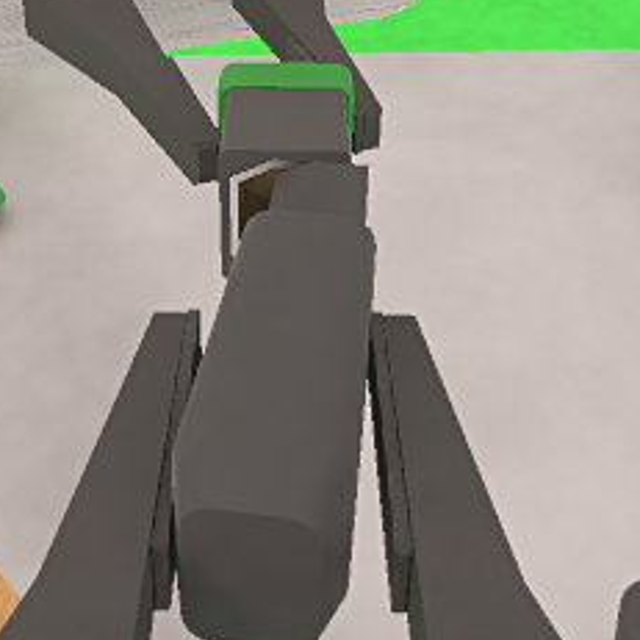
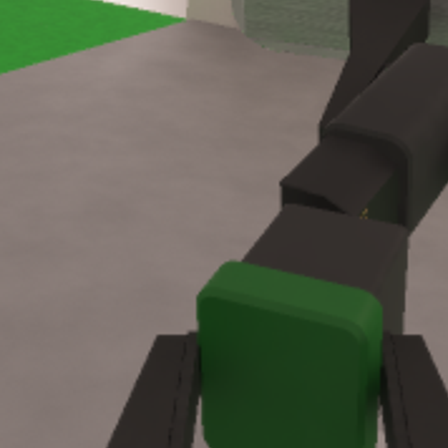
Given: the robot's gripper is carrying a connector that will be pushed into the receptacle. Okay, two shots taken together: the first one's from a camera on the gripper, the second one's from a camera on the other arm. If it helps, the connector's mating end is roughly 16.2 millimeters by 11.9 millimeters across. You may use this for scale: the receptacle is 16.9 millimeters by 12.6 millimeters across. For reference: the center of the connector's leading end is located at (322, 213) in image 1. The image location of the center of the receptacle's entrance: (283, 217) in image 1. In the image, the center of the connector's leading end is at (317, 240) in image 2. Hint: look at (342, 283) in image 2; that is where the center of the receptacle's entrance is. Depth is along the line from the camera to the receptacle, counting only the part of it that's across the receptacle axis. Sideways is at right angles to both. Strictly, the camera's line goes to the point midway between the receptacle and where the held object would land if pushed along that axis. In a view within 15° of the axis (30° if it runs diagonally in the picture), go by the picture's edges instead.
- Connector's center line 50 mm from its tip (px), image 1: (263, 514)
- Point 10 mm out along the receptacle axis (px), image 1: (283, 263)
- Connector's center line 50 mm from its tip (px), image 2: (440, 98)
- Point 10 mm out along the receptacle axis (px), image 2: (364, 246)
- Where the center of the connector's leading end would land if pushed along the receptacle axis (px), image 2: (308, 254)
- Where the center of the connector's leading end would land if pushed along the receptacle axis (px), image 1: (321, 197)
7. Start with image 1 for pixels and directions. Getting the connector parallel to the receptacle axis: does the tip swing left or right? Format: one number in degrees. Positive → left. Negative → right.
7
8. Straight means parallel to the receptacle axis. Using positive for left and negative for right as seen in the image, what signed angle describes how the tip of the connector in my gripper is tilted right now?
-7°
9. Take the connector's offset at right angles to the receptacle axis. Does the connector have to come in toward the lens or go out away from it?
out
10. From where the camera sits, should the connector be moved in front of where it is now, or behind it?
behind
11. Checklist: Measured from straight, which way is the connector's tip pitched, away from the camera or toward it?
The tip is pitched 4° away from the camera.
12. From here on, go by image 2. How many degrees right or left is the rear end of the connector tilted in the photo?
5° right.
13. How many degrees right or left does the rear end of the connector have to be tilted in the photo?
5° left.
